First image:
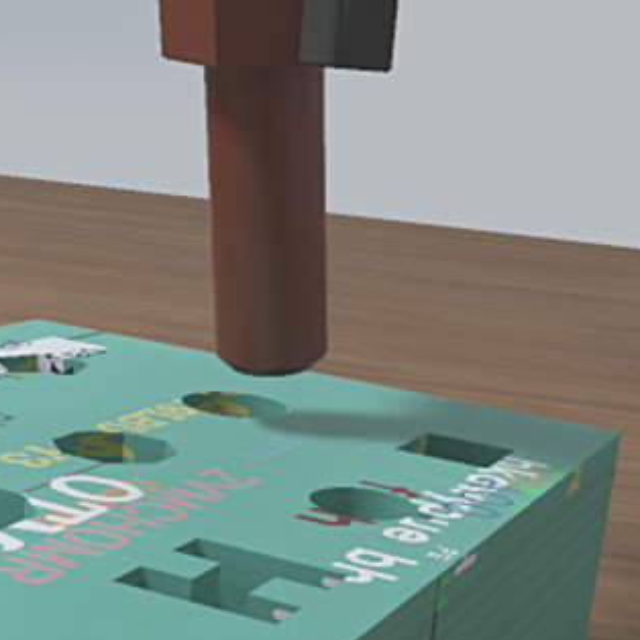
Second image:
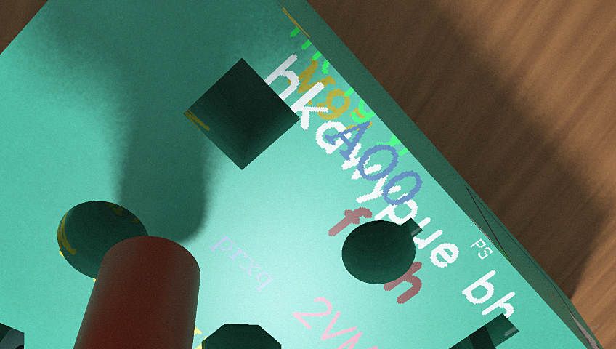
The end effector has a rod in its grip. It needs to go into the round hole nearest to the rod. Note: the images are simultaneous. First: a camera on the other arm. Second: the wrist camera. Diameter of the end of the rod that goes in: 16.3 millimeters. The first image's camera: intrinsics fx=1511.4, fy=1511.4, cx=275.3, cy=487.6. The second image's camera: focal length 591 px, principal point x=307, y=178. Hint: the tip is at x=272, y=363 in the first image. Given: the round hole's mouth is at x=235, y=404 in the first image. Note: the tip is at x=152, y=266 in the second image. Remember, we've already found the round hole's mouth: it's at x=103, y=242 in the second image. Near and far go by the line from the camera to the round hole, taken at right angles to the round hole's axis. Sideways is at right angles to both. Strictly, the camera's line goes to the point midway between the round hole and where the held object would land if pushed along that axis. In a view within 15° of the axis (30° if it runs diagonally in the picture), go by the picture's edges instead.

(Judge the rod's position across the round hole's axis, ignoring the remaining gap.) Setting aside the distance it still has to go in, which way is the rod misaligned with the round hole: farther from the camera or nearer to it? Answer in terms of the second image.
Nearer
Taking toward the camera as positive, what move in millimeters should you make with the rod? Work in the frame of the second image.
-6.0 mm
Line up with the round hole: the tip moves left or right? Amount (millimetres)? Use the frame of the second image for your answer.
Left, 9.4 mm
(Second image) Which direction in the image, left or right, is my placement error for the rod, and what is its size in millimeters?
Right, 9.4 mm
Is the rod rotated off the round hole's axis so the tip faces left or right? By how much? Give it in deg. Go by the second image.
Left, 8°
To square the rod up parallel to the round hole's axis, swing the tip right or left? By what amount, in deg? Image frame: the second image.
Right, 8°
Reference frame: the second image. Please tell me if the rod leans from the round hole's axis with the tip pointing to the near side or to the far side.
Near side
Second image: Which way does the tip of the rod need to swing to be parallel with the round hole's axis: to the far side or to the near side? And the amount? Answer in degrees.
Far side, 6°
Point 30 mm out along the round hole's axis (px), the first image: x=254, y=207
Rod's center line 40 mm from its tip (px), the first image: x=264, y=81
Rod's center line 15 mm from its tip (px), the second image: x=137, y=334
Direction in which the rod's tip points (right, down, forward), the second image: [-0.07, -0.55, 0.83]
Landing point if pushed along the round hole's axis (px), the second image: x=164, y=239
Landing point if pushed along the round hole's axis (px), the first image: x=265, y=422
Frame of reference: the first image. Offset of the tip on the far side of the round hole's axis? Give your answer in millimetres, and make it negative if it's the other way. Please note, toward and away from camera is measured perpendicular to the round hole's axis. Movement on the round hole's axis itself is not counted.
-10.1
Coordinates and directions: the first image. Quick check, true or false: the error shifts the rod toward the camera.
True
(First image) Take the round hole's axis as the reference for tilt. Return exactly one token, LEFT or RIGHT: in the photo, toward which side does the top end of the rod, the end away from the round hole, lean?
LEFT
